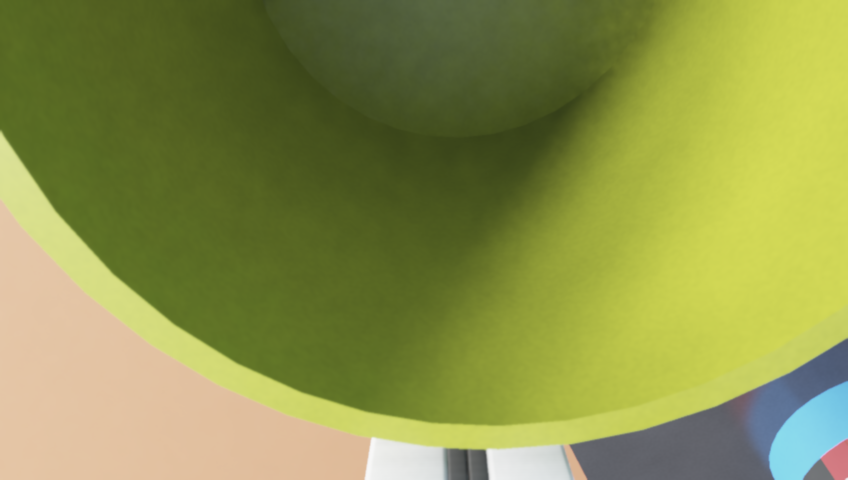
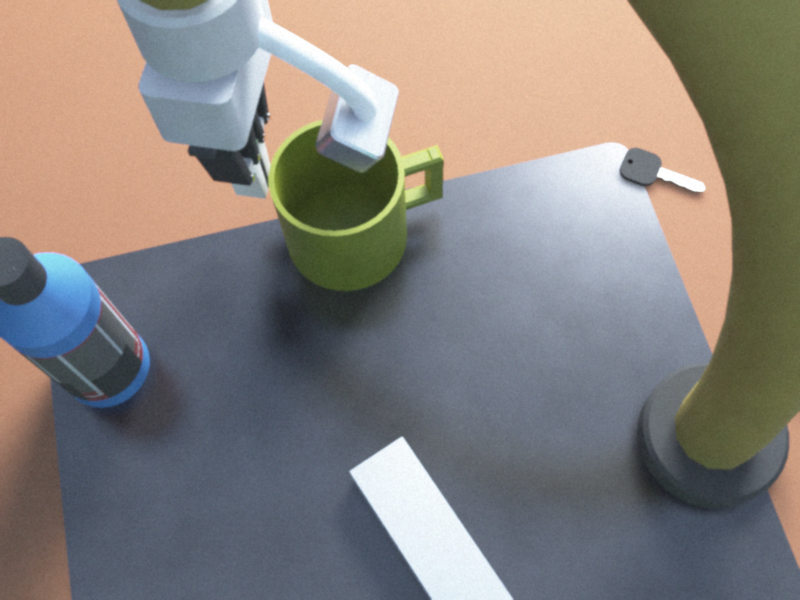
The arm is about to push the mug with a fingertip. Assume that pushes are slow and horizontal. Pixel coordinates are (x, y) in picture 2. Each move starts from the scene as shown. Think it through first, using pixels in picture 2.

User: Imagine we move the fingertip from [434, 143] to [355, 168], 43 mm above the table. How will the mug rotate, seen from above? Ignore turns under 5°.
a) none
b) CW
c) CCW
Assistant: Center of mass: [351, 209]
Looking along the push, its line passes 25 mm right of the center of mass.
Pushing on the right turns it counterclockwise.
Answer: c

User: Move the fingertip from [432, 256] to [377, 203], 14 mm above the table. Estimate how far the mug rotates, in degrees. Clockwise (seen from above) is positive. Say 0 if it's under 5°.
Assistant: Center of mass: [351, 209]
Looking along the push, its line passes 23 mm right of the center of mass.
Pushing on the right turns it counterclockwise.
Answer: -28

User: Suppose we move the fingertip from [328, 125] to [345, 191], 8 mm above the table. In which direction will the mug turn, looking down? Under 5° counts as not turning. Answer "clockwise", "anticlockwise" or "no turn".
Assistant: Center of mass: [351, 209]
Looking along the push, its line passes 1 mm left of the center of mass.
That leaves almost no lever to turn it.
Answer: no turn
